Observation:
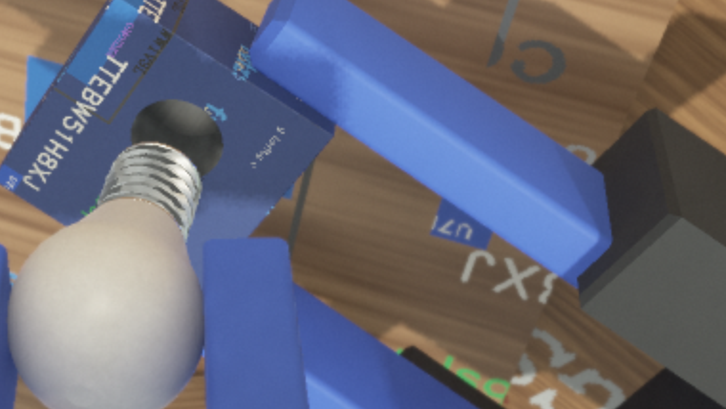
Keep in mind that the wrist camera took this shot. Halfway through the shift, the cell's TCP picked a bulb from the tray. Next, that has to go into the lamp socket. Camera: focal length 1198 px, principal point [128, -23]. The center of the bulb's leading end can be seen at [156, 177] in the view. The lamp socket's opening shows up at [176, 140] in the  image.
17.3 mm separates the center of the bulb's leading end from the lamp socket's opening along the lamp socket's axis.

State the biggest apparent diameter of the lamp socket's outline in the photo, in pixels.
94 px
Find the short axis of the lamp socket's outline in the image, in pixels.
78 px
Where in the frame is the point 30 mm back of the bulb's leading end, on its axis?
[96, 349]
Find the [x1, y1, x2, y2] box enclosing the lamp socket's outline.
[131, 99, 222, 180]
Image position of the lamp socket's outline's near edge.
[190, 103]
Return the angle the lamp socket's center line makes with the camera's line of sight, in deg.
34 degrees
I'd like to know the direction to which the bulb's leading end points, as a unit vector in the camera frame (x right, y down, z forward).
[0.24, -0.47, 0.85]
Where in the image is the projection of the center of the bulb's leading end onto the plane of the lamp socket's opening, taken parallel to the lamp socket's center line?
[182, 109]
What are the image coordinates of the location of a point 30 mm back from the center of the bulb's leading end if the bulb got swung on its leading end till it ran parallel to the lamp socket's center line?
[98, 336]
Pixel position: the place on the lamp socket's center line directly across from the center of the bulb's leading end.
[150, 211]
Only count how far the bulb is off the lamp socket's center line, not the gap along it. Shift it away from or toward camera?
Away
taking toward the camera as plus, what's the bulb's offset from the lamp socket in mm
+5.3 mm
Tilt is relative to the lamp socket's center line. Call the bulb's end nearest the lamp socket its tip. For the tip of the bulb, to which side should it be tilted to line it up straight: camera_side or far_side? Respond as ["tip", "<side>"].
["tip", "far_side"]
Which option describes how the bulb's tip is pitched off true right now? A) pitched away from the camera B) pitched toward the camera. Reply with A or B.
B
